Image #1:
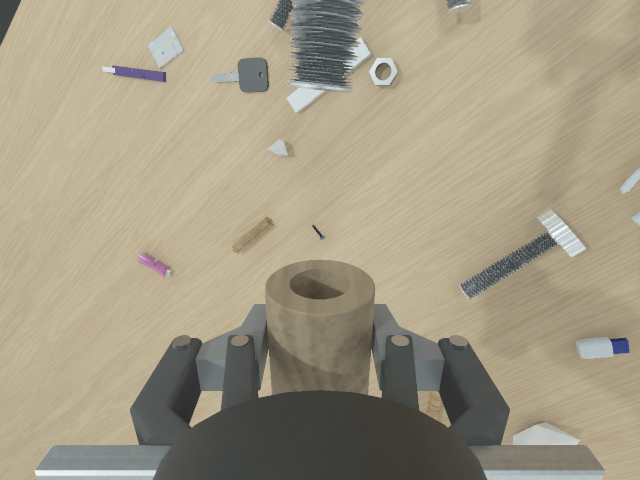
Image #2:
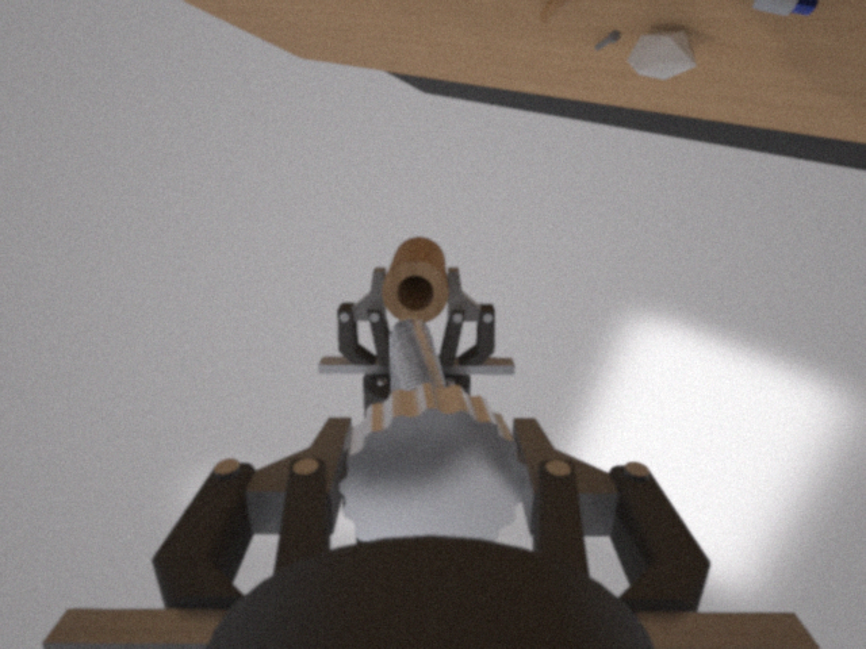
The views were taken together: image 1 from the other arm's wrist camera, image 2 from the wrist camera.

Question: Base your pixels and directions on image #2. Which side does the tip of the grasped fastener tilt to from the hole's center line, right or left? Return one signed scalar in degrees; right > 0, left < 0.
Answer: -6

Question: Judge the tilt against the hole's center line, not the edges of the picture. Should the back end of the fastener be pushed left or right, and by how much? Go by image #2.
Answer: Left, 6°

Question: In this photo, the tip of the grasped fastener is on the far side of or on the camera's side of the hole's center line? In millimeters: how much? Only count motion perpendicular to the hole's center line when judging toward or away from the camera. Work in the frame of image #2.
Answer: Far side, 3 mm

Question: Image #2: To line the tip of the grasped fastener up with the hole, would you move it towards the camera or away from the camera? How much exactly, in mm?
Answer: Towards, 3 mm

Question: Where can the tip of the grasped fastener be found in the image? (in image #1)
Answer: (319,89)

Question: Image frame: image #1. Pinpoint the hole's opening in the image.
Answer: (320,283)

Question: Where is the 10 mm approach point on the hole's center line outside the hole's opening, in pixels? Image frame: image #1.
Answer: (320,251)

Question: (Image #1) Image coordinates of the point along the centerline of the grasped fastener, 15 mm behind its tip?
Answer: (326,12)

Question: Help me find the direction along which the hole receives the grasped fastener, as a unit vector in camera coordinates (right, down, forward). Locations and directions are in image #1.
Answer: [0.00, 0.92, 0.39]

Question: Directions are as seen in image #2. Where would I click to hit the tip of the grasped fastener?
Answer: (410,336)

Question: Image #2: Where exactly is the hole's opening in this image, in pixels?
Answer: (415,293)

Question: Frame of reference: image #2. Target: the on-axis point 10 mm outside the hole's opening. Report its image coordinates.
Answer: (414,299)

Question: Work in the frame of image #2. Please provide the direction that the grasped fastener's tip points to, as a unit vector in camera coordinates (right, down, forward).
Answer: [-0.10, -0.33, 0.94]

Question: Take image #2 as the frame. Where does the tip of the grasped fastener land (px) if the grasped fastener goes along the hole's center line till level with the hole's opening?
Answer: (415,298)

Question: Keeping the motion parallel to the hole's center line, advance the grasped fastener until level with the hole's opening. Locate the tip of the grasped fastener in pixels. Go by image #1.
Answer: (319,287)

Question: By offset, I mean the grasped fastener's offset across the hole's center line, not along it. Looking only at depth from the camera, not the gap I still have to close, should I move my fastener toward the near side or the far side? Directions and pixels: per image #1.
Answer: Toward the far side.
